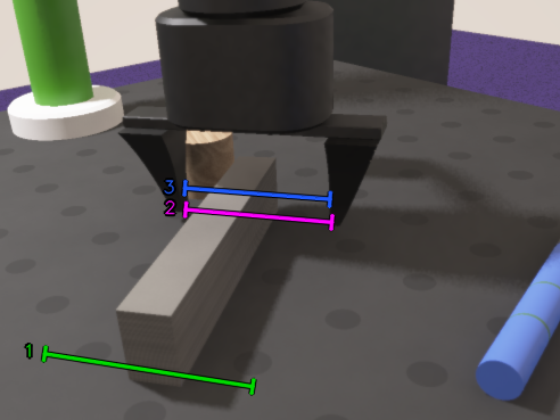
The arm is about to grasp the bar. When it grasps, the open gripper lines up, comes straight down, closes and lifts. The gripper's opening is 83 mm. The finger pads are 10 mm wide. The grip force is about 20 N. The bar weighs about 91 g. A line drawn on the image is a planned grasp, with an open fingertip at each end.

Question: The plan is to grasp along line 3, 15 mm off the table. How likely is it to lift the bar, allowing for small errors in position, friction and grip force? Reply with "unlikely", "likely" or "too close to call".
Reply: likely
